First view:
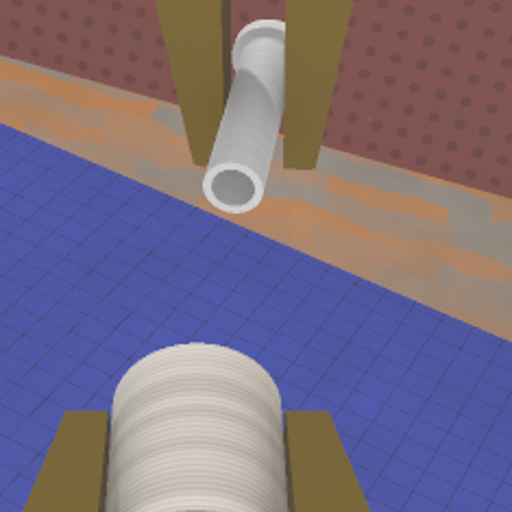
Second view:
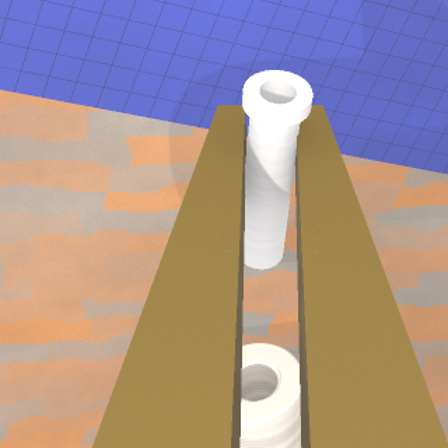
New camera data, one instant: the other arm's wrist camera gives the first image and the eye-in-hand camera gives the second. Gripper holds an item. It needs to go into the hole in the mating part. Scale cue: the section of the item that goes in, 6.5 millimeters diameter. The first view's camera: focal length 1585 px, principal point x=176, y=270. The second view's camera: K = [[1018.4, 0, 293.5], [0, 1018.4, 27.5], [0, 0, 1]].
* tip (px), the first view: x=233, y=188
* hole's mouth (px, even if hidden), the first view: x=196, y=407
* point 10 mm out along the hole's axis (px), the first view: x=197, y=341
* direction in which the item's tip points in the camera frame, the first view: [-0.18, 0.60, -0.78]
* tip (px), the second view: x=260, y=251
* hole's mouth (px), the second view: x=255, y=379
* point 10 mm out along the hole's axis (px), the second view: x=249, y=338
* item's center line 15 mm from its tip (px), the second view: x=268, y=175
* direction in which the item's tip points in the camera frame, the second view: [-0.10, 0.81, 0.58]
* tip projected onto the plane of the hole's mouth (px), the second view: x=279, y=396
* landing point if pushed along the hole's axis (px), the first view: x=239, y=377
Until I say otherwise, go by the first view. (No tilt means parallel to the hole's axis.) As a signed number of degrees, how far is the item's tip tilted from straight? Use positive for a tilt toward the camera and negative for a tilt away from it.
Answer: -3°
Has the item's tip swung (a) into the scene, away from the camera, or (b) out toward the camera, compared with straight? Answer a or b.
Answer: a
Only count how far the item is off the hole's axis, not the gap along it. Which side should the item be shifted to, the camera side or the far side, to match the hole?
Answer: The far side, 3.5 mm.
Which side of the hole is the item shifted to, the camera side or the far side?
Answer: The camera side, 3.5 mm.
